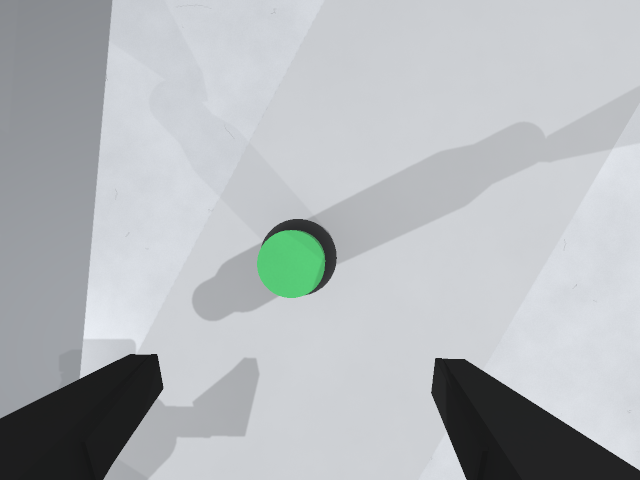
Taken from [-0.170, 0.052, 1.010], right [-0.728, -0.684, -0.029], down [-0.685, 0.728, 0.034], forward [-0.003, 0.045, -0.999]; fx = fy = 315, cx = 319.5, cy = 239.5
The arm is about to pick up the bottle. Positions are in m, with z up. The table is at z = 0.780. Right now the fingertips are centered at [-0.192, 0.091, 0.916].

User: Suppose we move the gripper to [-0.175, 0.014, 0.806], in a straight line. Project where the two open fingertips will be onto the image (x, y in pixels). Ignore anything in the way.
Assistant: [312, 191] and [440, 191]

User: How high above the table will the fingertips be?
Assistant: 0.026 m

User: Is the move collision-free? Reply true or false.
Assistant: false
